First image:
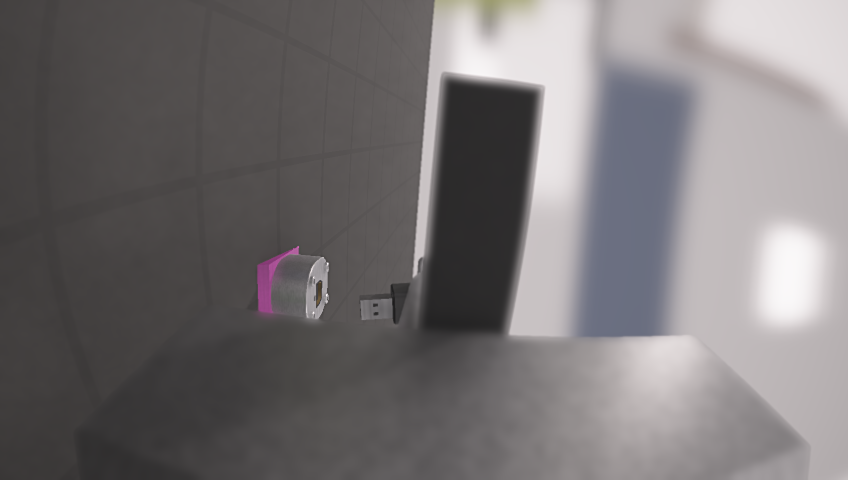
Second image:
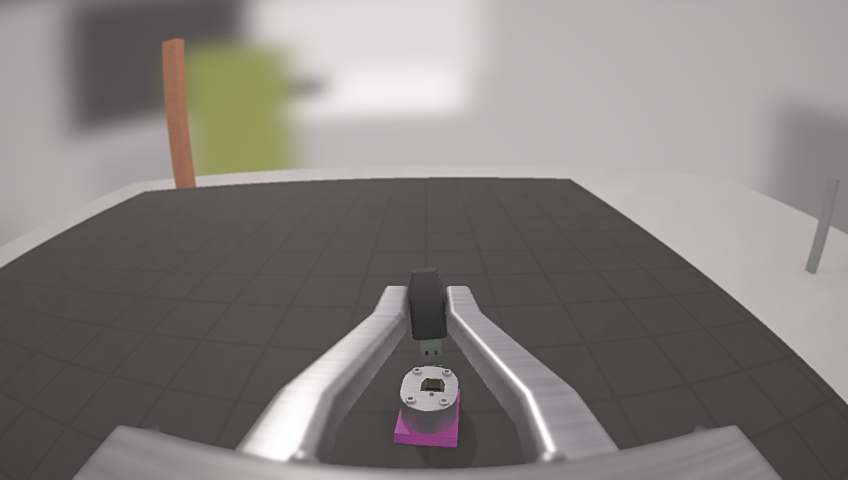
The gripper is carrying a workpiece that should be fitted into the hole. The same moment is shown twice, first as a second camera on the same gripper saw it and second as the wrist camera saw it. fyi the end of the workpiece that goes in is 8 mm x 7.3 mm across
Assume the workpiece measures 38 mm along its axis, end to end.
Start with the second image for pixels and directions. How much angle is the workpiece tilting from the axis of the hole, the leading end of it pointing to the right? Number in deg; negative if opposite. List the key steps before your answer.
Leading end at [432, 362]
30 mm back along its center line: [426, 289]
If it were straight, that would be at [433, 294]
The difference has a component of 7.2 px to the left
At about 2.71 px/mm, that's 7.2 / 2.71 = 2.7 mm
Its rear end leans asin(2.7 / 30) = 5° that way, so its leading end points to the right
Answer: 5

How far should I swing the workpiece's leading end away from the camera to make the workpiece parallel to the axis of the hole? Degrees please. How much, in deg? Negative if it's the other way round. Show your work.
Leading end at [432, 362]
30 mm back along its center line: [426, 289]
If it were straight, that would be at [433, 294]
The difference has a component of 5.8 px further from the camera
At about 1.09 px/mm, that's 5.8 / 1.09 = 5.3 mm
Its rear end leans asin(5.3 / 30) = 10° that way, so its leading end points nearer to the camera
Answer: 10

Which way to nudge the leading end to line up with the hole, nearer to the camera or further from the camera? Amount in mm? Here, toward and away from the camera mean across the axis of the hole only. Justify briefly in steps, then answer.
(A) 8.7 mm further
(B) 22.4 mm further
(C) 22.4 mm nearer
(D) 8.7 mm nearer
The second image: leading end at [432, 362], hole at [433, 384]
The first image: leading end at [360, 305], hole at [319, 292]
Let g be the gap along the axis, d the offset away from the second image's camera, and s the offset to the right in the second image
s ≈ -0.3 mm
In the second image it looks 9.0 mm out along the axis: 0.79 g + 0.61 d = 9.0
In the first image it looks 15.6 mm out along the axis: 0.97 g + 0.22 d + 0.1 s = 15.6
Solving: g = 18.1 mm, d = -8.7 mm
Answer: A
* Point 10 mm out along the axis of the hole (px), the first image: [343, 295]
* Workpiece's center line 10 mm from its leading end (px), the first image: [386, 304]
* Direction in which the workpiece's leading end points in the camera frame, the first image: [-0.98, 0.05, -0.17]
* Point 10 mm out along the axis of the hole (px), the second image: [433, 366]
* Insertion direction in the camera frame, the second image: [0.00, 0.96, 0.27]
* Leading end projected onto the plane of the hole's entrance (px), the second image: [432, 397]
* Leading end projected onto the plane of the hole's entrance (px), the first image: [313, 300]

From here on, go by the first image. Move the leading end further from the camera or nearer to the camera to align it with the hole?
Further
